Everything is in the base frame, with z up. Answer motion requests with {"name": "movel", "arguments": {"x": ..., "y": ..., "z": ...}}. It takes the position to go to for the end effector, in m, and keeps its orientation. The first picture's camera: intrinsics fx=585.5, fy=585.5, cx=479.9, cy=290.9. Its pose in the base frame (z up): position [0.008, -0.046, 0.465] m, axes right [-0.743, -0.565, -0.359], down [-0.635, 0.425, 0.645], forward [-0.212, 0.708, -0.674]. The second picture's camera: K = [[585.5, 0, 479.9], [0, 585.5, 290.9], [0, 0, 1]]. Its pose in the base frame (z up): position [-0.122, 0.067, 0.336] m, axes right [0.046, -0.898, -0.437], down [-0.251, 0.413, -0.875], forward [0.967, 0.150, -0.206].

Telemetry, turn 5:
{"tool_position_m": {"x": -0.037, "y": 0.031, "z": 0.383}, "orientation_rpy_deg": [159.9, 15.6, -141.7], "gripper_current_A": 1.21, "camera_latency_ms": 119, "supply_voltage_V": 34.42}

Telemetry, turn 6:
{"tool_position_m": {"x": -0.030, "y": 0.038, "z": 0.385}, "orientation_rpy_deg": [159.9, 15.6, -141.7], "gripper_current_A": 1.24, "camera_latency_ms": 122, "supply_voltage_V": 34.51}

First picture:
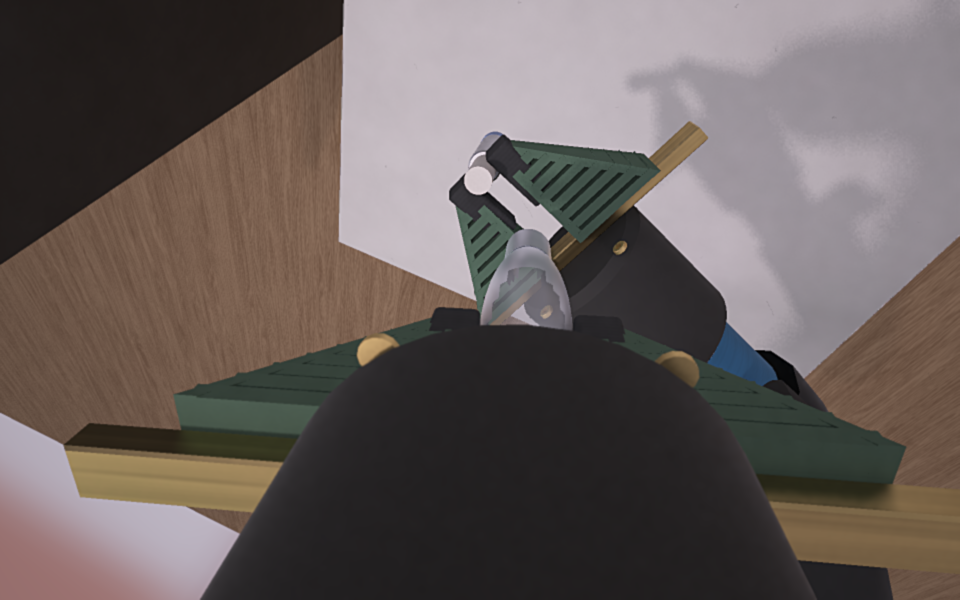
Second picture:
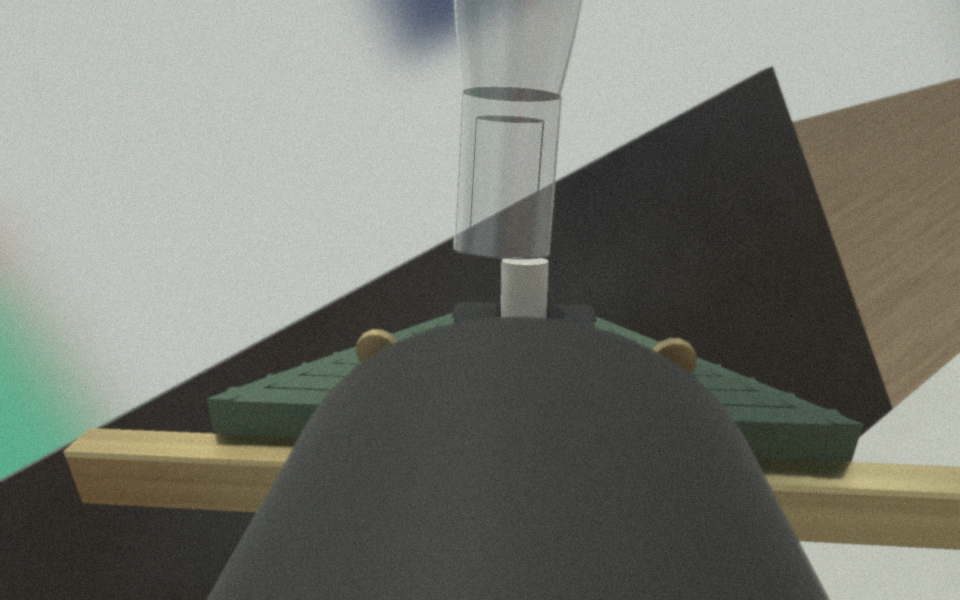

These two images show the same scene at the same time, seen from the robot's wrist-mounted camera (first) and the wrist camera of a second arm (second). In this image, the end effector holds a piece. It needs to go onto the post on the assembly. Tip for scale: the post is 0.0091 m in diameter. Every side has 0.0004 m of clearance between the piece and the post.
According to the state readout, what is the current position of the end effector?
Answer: {"x": -0.030, "y": 0.038, "z": 0.385}

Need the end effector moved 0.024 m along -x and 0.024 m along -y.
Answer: {"name": "movel", "arguments": {"x": -0.054, "y": 0.014, "z": 0.385}}

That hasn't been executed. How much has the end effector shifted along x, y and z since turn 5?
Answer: {"x": 0.007, "y": 0.007, "z": 0.002}
